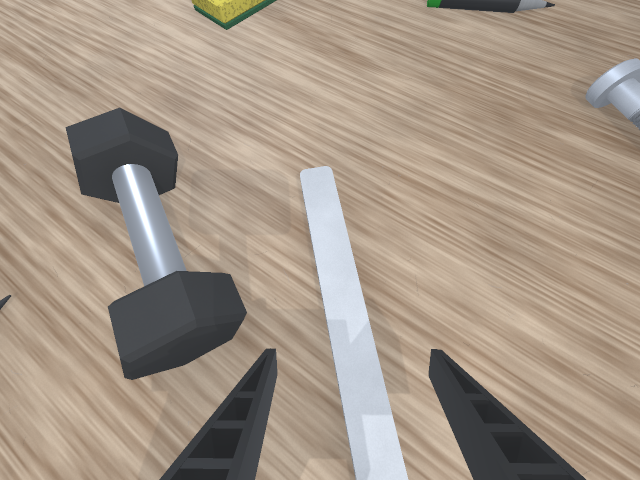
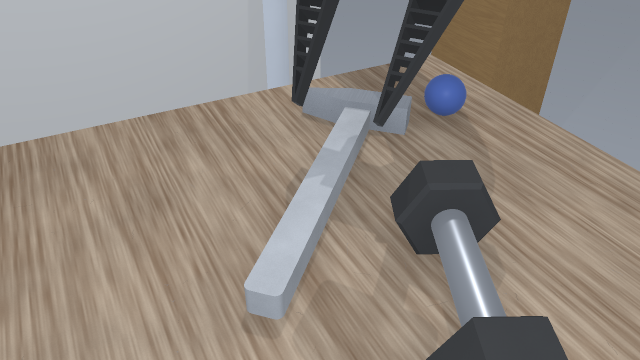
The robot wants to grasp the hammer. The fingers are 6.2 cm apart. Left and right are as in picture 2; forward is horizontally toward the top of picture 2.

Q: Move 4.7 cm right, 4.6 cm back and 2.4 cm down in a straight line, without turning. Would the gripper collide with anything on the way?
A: Yes
